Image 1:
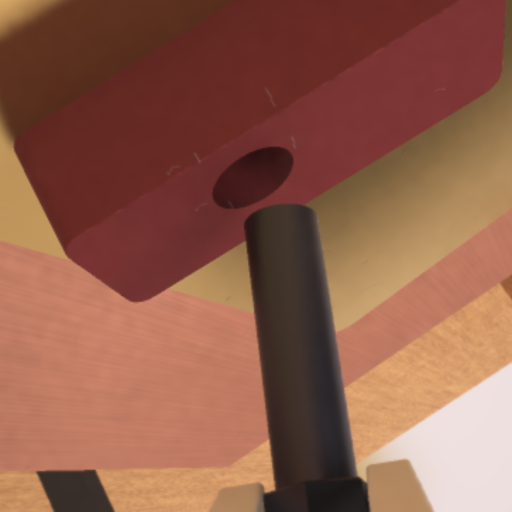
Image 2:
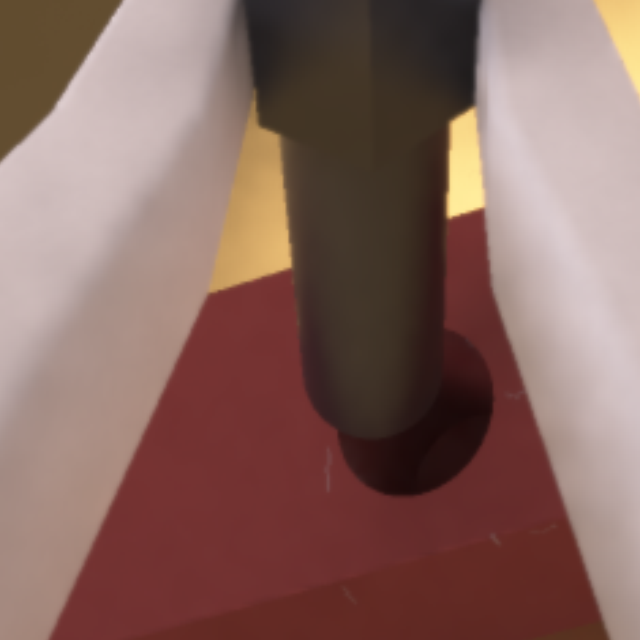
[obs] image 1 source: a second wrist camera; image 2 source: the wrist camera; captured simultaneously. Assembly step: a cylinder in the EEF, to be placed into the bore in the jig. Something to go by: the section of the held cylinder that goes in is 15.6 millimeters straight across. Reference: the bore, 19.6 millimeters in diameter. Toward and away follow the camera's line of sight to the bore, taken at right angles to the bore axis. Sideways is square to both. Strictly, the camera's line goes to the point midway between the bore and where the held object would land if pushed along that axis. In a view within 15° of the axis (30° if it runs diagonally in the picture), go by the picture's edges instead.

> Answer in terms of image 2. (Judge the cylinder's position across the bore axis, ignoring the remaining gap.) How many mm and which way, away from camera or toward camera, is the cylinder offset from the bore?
0.8 mm toward the camera.
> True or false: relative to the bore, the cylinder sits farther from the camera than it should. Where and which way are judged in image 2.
False
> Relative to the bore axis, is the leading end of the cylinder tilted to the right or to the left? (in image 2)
left
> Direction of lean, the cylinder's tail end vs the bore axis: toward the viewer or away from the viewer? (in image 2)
toward
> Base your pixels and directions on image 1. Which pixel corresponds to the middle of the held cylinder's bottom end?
(281, 222)
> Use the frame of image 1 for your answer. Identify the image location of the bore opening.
(253, 178)
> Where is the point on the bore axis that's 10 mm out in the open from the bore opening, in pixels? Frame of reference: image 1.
(275, 214)
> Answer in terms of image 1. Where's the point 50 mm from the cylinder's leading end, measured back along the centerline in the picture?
(313, 457)
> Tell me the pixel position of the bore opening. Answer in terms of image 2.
(414, 408)
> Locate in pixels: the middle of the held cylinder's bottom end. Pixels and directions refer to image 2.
(372, 366)
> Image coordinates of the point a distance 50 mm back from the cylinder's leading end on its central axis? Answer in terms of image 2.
(364, 106)
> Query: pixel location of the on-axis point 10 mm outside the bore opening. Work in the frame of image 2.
(382, 369)
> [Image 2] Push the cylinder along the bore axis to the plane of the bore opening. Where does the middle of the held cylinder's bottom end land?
(414, 416)
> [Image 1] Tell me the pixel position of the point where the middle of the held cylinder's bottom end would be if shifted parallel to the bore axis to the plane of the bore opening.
(252, 176)
